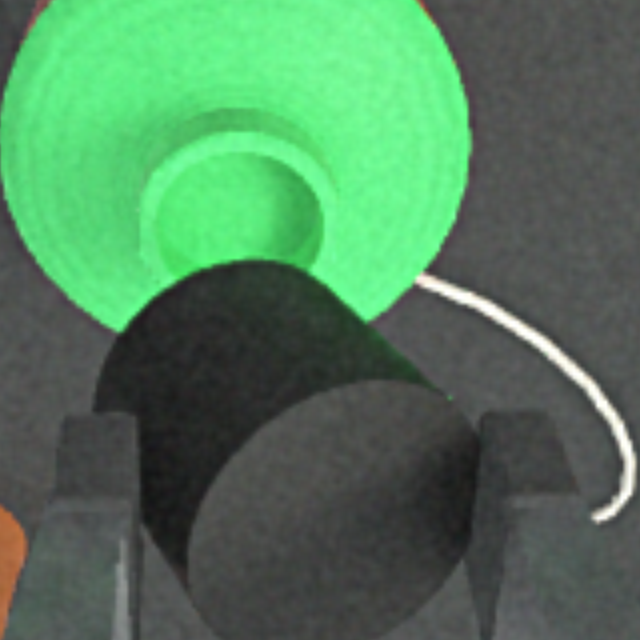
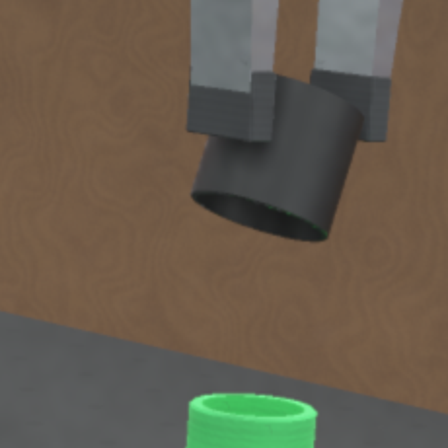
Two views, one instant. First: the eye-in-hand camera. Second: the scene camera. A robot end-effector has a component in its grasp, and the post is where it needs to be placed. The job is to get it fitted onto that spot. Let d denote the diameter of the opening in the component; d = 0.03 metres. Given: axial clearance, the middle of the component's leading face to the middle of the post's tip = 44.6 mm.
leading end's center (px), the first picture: (229, 390)
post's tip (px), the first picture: (239, 230)
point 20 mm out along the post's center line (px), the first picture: (243, 295)
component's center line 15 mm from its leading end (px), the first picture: (283, 455)
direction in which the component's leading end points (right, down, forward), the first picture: [-0.33, -0.51, 0.79]
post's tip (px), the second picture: (253, 406)
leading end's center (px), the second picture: (259, 217)
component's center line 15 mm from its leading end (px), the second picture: (278, 156)
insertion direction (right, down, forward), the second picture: [-0.10, 0.98, 0.19]
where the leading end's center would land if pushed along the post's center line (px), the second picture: (245, 406)
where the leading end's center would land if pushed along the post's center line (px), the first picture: (223, 226)
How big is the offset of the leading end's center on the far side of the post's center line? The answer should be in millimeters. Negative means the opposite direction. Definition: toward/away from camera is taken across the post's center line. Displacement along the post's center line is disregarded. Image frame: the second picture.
-1.3
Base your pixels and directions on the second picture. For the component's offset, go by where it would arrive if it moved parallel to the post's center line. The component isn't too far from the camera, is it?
No, it isn't.
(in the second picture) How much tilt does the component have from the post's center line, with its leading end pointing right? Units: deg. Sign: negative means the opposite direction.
-13
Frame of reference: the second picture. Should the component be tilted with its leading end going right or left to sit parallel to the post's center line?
right
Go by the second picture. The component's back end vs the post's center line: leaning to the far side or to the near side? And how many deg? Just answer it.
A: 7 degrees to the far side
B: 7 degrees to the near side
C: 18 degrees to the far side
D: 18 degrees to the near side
C
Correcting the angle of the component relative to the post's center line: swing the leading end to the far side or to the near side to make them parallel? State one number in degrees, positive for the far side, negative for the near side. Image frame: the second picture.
18
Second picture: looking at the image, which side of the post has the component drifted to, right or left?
left
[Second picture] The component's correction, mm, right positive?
1.9 mm
